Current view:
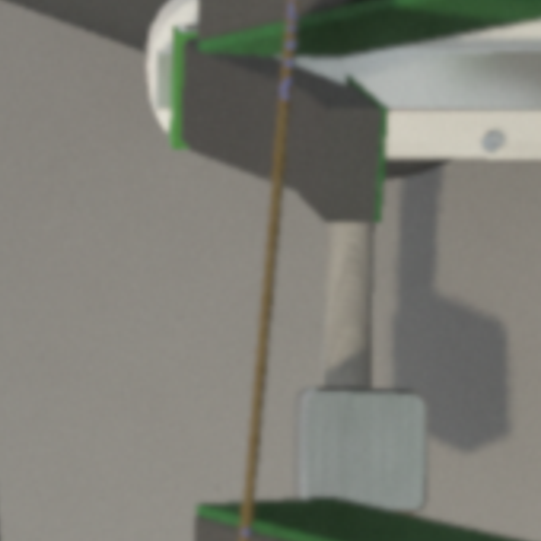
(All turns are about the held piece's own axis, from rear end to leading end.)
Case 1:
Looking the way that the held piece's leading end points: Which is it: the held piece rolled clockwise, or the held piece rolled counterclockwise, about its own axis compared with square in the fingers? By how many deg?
5° clockwise
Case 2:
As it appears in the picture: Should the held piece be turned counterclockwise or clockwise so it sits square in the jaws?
Counterclockwise
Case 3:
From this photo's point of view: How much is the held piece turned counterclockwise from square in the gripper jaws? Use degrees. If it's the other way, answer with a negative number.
-5
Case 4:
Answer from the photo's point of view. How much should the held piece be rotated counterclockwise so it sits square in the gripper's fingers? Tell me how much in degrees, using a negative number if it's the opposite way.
5
